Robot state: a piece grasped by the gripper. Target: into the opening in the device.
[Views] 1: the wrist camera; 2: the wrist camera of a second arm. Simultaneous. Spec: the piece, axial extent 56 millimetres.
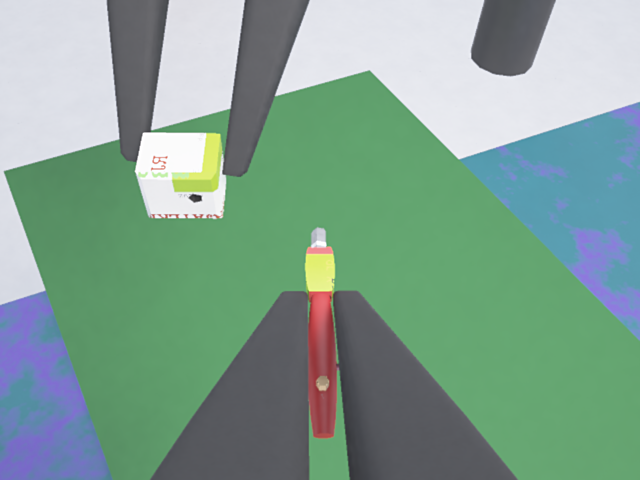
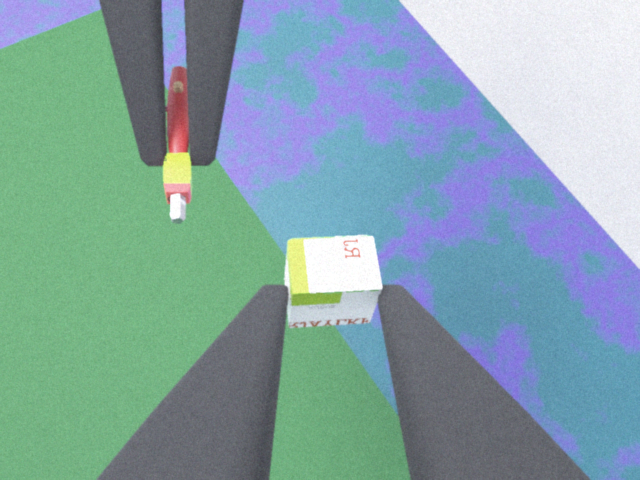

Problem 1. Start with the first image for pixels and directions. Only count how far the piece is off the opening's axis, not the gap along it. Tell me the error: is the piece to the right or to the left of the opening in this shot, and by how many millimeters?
To the right, 34 millimeters
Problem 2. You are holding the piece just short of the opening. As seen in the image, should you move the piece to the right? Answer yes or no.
No
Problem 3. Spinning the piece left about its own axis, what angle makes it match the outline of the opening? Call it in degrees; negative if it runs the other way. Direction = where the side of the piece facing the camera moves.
-1
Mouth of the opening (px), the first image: [195, 198]
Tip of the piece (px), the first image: [318, 230]
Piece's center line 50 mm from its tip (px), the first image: [323, 410]
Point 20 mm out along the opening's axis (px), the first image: [188, 257]
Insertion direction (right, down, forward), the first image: [-0.02, -0.80, 0.59]
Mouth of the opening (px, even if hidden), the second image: [310, 253]
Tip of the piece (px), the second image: [177, 220]
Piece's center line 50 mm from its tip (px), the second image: [179, 83]
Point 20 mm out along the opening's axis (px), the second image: [303, 191]
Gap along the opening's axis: 12 mm
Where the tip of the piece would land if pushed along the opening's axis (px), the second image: [177, 258]
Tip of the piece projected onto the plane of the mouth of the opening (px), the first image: [318, 197]
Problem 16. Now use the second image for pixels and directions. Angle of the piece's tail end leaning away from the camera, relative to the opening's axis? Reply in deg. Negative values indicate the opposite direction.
0
